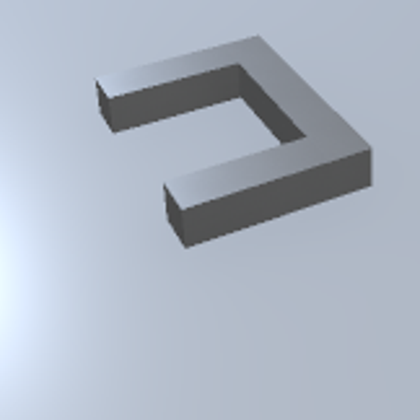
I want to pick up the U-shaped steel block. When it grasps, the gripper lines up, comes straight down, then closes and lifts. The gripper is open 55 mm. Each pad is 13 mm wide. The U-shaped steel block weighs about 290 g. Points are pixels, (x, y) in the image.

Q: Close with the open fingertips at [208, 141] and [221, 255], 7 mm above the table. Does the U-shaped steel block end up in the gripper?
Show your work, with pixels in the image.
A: Way in: clear.
The fingers overlap it by 7 mm from their tips.
Width at the pads: 19 mm
Once gripped, the pads press on it head-on.
Weight: about 290 g
Center of mass: [245, 123], 41 mm horizontally from the middle of where it's gripped
The pads can hold that.
Answer: Yes.
